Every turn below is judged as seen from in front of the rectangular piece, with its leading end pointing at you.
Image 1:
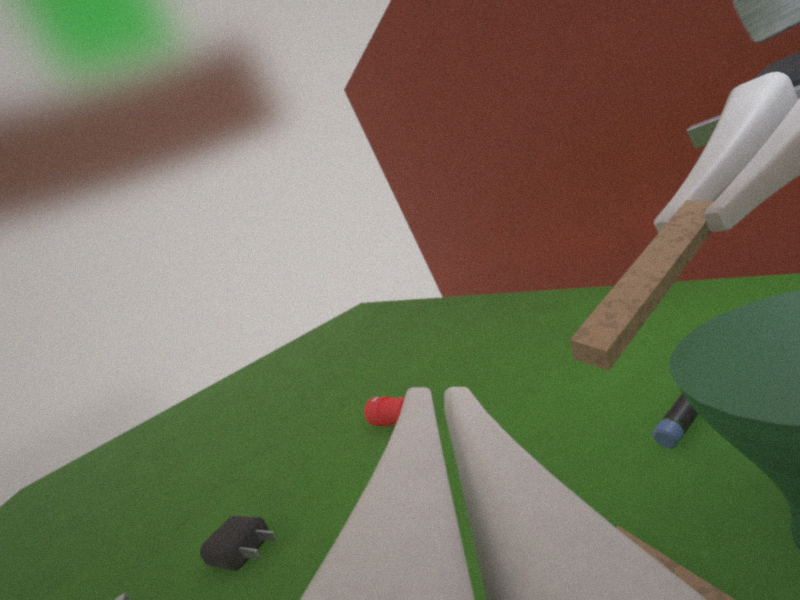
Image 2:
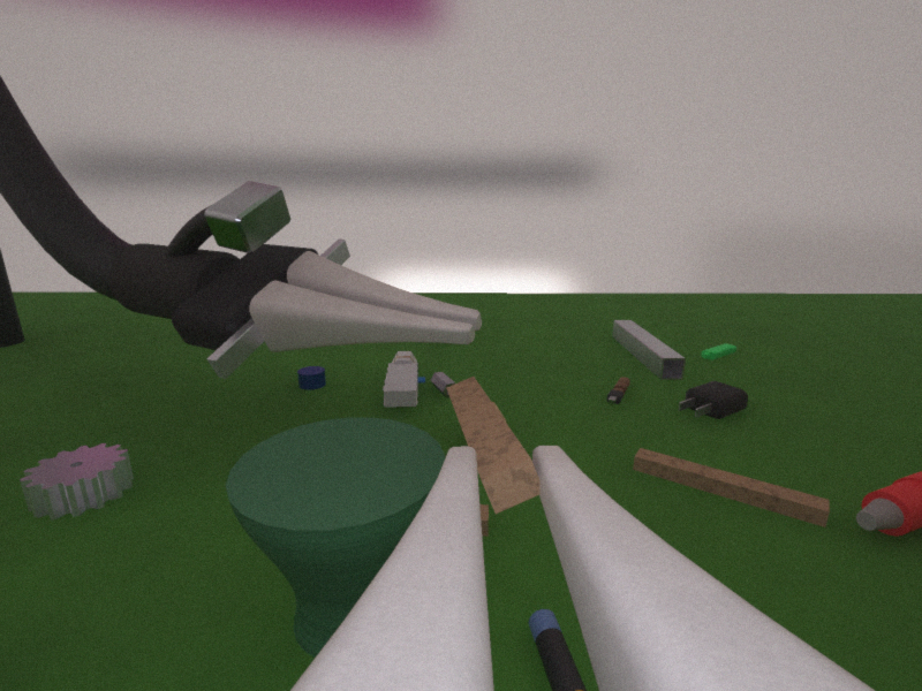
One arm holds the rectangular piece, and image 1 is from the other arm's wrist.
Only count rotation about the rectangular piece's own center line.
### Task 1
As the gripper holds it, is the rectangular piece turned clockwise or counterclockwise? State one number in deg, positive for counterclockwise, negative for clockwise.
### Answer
-21
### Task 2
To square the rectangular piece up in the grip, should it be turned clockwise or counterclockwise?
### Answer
counterclockwise
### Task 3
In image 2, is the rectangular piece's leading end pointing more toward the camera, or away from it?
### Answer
away
